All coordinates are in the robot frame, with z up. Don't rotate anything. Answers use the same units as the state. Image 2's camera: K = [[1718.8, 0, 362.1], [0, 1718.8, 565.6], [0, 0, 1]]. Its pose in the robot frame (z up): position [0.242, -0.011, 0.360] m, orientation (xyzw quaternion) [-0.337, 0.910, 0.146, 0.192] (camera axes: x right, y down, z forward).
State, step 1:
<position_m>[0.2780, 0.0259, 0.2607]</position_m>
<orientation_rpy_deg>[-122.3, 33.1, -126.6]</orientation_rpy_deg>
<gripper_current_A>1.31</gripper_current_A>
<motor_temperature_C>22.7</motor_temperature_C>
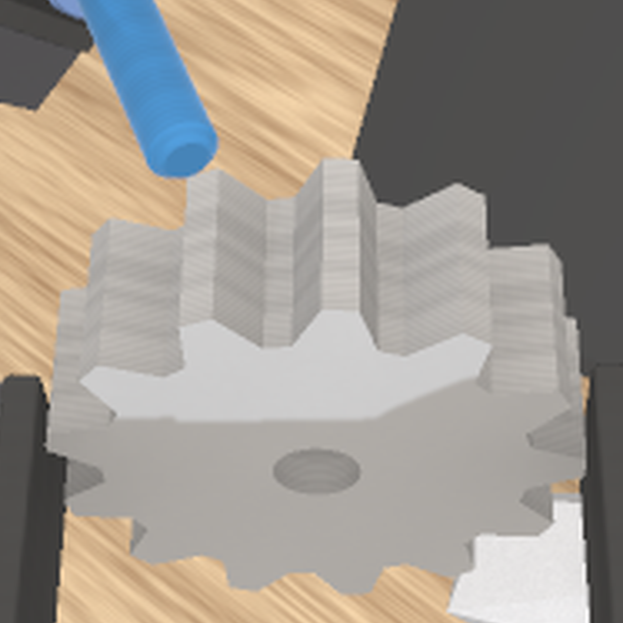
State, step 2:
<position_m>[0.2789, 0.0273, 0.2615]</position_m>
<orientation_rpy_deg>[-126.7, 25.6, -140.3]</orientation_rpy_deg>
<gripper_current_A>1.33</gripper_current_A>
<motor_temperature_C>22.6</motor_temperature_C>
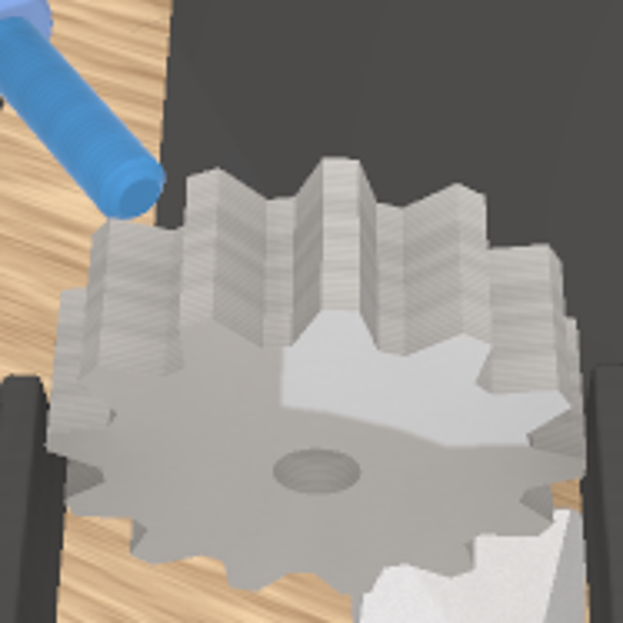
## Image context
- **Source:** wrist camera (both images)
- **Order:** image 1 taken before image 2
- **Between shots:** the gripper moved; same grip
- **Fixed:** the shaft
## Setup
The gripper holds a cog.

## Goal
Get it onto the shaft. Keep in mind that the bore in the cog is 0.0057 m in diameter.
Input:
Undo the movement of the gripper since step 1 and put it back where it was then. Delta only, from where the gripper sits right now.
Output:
[-0.0009, -0.0014, -0.0008]
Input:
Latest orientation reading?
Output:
[-126.7, 25.6, -140.3]
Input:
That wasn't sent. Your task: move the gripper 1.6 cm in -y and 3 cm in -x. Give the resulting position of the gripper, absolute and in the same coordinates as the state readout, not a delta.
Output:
[0.2489, 0.0113, 0.2615]
